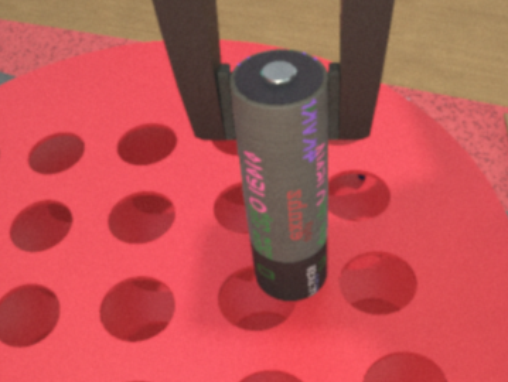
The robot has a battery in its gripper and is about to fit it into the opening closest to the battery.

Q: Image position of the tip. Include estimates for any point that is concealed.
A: [291, 272]

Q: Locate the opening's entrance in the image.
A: [257, 296]

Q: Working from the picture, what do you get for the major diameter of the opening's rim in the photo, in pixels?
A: 79

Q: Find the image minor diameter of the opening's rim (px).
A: 66

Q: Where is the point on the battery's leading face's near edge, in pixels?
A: [295, 302]

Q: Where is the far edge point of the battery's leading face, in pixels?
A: [287, 243]

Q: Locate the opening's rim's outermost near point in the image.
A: [260, 330]

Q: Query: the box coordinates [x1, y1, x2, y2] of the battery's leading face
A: [255, 243, 327, 302]

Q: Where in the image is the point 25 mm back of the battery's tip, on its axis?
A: [287, 215]

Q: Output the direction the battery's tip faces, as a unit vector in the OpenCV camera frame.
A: [-0.02, 0.75, 0.66]

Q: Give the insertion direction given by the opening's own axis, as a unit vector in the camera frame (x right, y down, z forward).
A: [-0.02, 0.75, 0.66]

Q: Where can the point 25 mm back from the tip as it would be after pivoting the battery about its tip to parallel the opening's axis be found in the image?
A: [287, 215]

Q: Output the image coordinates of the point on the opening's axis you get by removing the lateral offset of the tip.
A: [256, 293]

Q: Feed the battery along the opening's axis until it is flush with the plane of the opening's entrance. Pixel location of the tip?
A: [291, 275]

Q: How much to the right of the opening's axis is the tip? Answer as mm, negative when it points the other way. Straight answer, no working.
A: 10.5

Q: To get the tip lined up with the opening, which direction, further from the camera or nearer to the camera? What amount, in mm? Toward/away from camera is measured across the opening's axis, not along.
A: 6.2 mm nearer

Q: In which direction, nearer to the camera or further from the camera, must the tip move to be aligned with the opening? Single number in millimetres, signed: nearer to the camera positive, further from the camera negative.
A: 6.2
